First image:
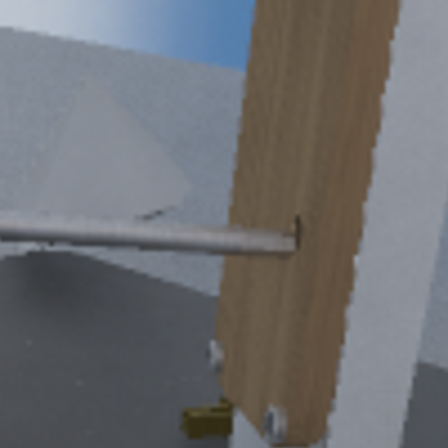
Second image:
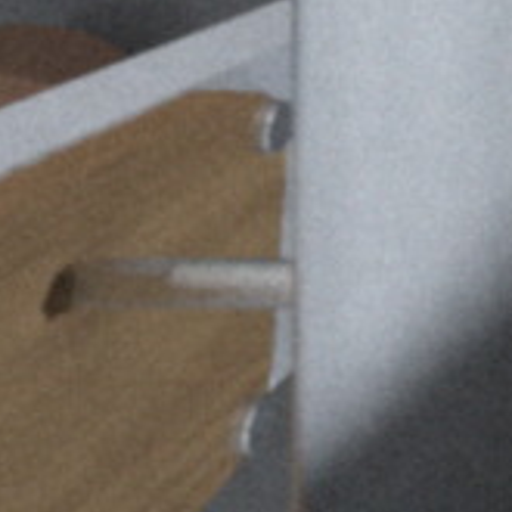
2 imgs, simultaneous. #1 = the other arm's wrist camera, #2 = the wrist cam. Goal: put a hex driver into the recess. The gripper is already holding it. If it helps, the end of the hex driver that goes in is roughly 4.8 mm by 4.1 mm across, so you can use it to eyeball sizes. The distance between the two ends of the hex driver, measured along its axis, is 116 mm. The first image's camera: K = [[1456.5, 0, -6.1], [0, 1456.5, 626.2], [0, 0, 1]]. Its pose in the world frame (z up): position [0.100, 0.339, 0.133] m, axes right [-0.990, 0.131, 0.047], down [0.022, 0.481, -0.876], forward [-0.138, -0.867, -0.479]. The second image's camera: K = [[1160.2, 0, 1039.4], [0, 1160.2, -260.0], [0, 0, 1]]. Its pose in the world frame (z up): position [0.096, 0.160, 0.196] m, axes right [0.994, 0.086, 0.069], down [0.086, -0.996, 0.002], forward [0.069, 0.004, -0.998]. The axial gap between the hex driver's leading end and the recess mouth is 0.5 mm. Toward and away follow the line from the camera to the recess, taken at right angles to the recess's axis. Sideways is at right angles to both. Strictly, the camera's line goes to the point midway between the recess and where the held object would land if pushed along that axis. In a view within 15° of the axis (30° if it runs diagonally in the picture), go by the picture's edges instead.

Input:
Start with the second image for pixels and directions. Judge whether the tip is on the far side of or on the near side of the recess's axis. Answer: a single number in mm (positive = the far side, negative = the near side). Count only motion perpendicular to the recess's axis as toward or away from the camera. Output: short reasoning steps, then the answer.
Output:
The second image: tip at (86, 282), recess at (65, 292)
The first image: tip at (291, 245), recess at (296, 233)
Let g be the gap along the axis, d the offset away from the second image's camera, and s the offset downward in the second image
s ≈ -0.9 mm
In the second image it looks 1.4 mm out along the axis: 0.85 g + 0.53 d = 1.4
In the first image it looks 2.0 mm across the axis (down is positive): 0.77 d - 0.64 s = 2.0
Solving: g = 0.5 mm, d = 1.8 mm
Answer: 1.8
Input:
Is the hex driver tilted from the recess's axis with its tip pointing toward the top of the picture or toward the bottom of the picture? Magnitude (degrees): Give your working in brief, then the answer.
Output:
Tip at (86, 282)
10 mm back along its center line: (185, 282)
If it were straight, that would be at (190, 286)
The difference has a component of 3.4 px toward the top of the picture
At about 11.42 px/mm, that's 3.4 / 11.42 = 0.3 mm
Its tail end leans asin(0.3 / 10) = 2° that way, so its tip points toward the bottom of the picture
Answer: down, 2 degrees
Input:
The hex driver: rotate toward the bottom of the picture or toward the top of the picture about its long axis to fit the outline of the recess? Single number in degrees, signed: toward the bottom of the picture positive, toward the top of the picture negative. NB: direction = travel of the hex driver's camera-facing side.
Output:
-17
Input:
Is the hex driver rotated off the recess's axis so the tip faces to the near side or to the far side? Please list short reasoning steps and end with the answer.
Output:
Tip at (86, 282)
10 mm back along its center line: (185, 282)
If it were straight, that would be at (190, 286)
The difference has a component of 5.1 px to the near side
At about 5.54 px/mm, that's 5.1 / 5.54 = 0.9 mm
Its tail end leans asin(0.9 / 10) = 5° that way, so its tip points to the far side
Answer: far side
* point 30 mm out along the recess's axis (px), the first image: (125, 231)
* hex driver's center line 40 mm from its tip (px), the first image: (69, 230)
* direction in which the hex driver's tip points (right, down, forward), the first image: [0.97, 0.00, 0.24]
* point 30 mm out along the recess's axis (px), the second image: (377, 302)
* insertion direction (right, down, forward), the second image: [-1.00, -0.07, -0.07]
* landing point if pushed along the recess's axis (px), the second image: (81, 282)
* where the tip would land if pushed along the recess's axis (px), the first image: (294, 245)
